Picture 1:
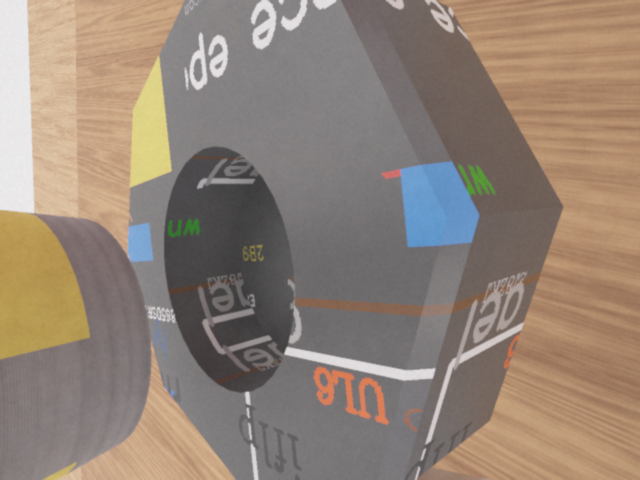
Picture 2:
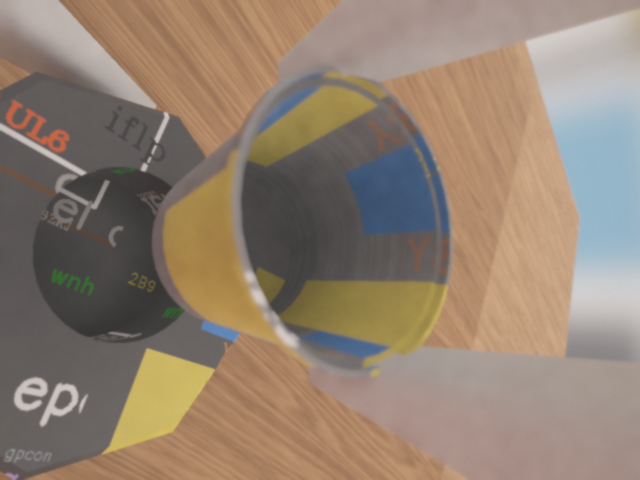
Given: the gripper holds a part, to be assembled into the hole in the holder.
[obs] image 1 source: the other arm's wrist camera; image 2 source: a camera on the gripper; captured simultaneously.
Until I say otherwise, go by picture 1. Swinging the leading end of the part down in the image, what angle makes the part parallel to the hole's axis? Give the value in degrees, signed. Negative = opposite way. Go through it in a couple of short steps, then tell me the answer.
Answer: Leading end at (85, 331)
10 mm back along its center line: (16, 346)
If it were straight, that would be at (13, 347)
The difference has a component of 0.5 px up in the image
At about 6.79 px/mm, that's 0.5 / 6.79 = 0.1 mm
Its back end leans asin(0.1 / 10) = 1° that way, so its leading end points down in the image
Answer: -1
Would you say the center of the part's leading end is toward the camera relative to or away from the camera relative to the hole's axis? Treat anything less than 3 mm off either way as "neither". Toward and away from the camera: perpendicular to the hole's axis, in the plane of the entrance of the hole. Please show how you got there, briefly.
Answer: Picture 1: leading end at (85, 331), hole at (216, 270)
Picture 2: leading end at (230, 244), hole at (131, 254)
Let g be the gap along the axis, d the offset away from picture 1's camera, and s the offset downward in picture 1
s ≈ 6.2 mm
In picture 1 it looks 22.1 mm out along the axis: 0.87 g + 0.49 d - 0.02 s = 22.1
In picture 2 it looks 21.8 mm out along the axis: 0.48 g + 0.82 d + 0.32 s = 21.8
Solving: g = 17.8 mm, d = 13.7 mm
Answer: Away
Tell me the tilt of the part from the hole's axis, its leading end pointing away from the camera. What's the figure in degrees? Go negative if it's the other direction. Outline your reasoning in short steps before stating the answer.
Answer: If it were straight, the part would be seen about 76° from end-on
It's seen about 65° from end-on
Its back end leans 76 - 65 = 11° toward the camera, so its leading end points away from the camera
Answer: 11
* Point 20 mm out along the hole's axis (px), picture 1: (88, 289)
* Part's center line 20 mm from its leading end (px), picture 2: (279, 235)
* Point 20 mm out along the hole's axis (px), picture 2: (180, 251)
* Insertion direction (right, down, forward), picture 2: [-0.78, 0.05, 0.62]
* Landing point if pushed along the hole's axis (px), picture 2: (186, 247)
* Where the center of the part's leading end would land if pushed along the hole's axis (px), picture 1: (185, 310)
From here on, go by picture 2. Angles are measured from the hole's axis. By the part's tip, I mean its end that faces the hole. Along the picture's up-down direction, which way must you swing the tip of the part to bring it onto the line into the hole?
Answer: Upward
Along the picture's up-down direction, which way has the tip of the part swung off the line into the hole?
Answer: Downward
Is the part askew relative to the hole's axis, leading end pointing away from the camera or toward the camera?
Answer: Away
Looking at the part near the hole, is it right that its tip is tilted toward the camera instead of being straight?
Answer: No
